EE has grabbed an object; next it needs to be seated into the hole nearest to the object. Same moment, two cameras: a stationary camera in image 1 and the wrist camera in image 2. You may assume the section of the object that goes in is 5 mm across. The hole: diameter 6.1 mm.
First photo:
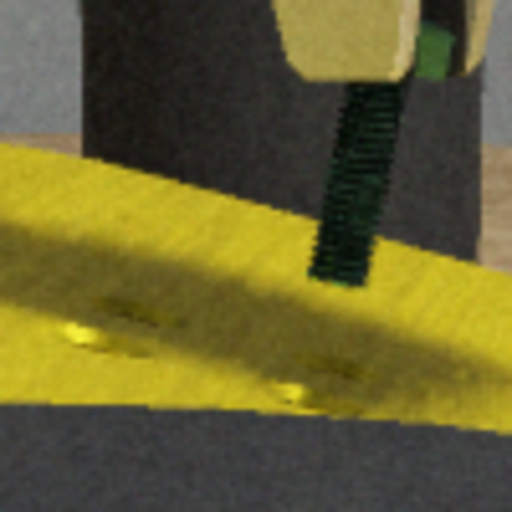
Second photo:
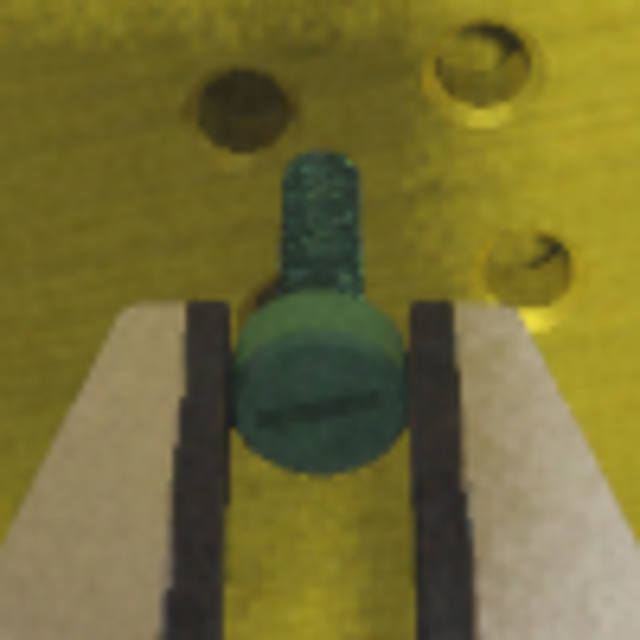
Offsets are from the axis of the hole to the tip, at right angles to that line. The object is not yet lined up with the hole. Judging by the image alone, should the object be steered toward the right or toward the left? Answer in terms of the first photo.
Toward the right
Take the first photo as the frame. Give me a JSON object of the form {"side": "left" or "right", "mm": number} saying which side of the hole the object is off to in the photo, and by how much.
{"side": "left", "mm": 1.6}
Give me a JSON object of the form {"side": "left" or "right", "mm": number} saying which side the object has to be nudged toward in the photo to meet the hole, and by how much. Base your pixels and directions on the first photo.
{"side": "right", "mm": 1.6}
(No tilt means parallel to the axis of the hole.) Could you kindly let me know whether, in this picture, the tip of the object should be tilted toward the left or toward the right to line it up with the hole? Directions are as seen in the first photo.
The tip should be tilted toward the left.
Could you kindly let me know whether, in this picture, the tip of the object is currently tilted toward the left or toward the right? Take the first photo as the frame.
The tip is tilted toward the right.
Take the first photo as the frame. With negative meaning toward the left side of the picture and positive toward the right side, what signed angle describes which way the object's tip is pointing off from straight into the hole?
+2.6°
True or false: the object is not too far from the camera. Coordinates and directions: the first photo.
True
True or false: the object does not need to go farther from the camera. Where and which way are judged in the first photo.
False
